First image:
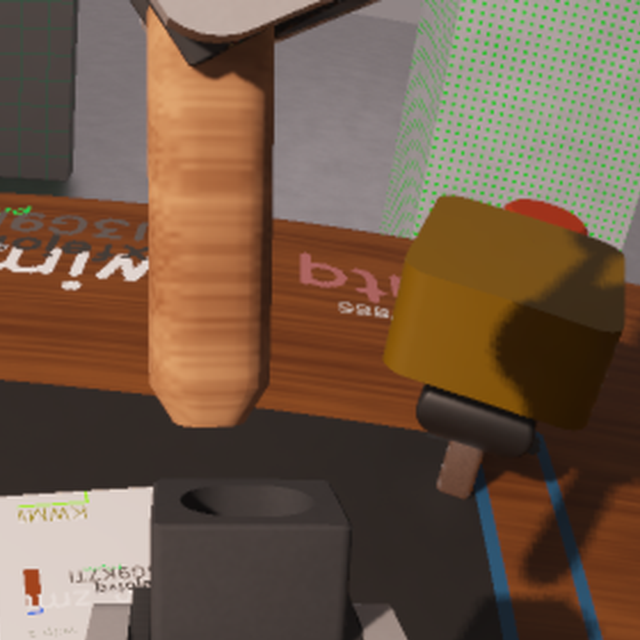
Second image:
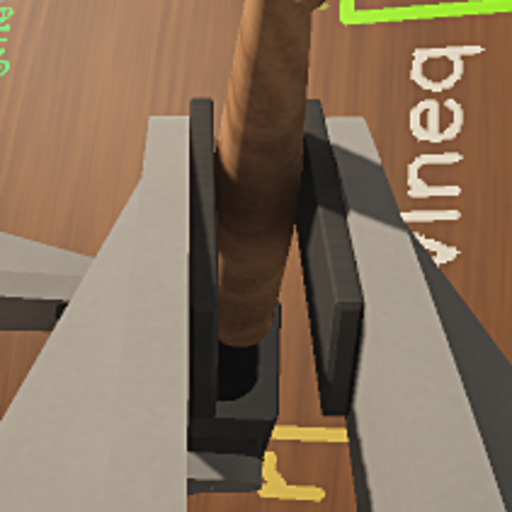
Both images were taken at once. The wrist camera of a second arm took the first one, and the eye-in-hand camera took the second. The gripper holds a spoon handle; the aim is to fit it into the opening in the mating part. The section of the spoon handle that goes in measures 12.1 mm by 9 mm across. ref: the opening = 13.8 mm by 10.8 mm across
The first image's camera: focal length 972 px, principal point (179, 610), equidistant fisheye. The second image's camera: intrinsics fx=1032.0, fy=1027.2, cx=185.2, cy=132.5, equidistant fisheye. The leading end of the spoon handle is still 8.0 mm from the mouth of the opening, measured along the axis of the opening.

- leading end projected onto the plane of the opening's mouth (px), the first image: (208, 496)
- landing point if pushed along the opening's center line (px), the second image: (235, 332)
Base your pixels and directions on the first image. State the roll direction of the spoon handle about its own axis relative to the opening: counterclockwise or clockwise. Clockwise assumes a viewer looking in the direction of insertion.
counterclockwise
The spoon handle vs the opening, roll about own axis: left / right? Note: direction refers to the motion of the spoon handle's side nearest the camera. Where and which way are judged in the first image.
right
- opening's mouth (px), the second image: (224, 356)
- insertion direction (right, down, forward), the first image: [0.00, 0.92, 0.40]
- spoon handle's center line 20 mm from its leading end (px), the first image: (210, 222)
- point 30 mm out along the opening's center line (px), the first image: (252, 202)
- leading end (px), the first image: (209, 421)
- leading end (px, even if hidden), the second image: (237, 315)
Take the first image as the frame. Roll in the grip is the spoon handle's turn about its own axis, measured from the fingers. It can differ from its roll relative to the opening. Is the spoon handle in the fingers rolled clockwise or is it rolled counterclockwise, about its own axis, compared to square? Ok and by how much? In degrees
counterclockwise, 5°
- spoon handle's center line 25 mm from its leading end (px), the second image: (247, 247)
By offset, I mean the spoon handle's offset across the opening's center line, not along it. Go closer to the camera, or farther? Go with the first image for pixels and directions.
Closer.
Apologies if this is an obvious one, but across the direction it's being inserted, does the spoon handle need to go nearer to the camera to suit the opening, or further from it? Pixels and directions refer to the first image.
nearer
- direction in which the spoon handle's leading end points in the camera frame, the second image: [0.00, 0.49, 0.87]
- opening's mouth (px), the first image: (247, 500)
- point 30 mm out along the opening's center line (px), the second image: (233, 286)
